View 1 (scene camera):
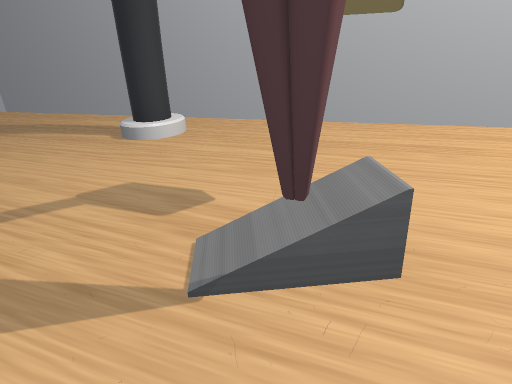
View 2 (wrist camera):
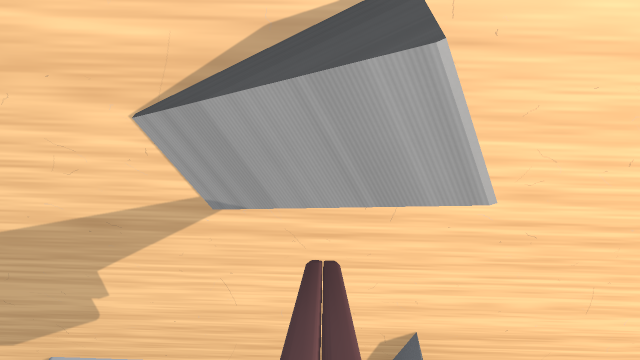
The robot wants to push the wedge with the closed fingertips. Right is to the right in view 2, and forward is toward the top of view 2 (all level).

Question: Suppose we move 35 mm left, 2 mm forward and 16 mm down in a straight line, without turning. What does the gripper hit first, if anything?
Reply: Nothing
